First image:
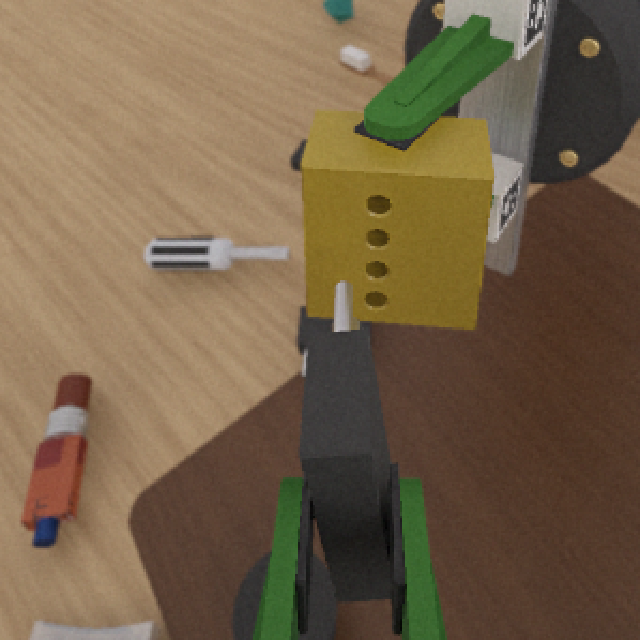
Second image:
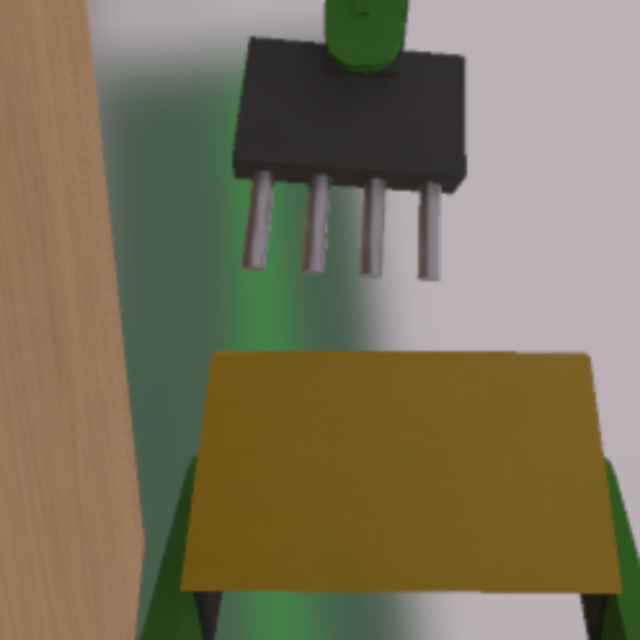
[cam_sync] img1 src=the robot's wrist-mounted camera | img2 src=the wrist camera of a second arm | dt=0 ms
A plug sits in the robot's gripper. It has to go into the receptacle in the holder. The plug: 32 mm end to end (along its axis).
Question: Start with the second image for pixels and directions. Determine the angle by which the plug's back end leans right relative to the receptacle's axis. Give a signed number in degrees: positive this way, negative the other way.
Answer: 2

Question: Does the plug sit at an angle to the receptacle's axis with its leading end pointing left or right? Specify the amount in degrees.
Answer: Left, 2°

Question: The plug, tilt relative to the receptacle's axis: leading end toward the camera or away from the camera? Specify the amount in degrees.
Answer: Away, 5°

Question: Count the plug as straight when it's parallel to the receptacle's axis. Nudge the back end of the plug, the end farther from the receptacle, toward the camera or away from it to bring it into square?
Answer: Away from it

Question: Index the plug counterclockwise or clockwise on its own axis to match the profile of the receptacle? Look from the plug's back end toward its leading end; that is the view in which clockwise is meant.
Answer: Clockwise

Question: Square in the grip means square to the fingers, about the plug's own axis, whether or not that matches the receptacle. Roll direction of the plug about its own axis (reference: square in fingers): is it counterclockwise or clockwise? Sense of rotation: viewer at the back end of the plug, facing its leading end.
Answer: Counterclockwise

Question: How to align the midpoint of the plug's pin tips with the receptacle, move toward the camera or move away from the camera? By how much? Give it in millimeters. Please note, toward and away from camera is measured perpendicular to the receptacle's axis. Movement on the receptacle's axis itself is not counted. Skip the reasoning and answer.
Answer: Toward, 3 mm
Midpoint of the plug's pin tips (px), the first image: (353, 338)
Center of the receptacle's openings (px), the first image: (377, 256)
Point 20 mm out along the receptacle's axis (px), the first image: (369, 344)
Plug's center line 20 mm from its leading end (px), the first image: (352, 447)
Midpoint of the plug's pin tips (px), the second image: (341, 274)
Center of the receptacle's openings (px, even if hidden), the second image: (392, 382)
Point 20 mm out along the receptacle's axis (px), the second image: (392, 218)
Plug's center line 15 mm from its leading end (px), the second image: (348, 164)
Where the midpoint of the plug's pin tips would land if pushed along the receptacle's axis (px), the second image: (337, 386)
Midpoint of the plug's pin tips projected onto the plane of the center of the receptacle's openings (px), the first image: (360, 281)

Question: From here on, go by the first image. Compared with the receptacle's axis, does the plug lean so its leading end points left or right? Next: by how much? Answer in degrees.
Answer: Left, 5°

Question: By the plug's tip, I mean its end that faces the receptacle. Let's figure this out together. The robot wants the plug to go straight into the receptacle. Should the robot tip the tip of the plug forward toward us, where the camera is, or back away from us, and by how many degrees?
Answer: Forward toward us, 2 degrees.
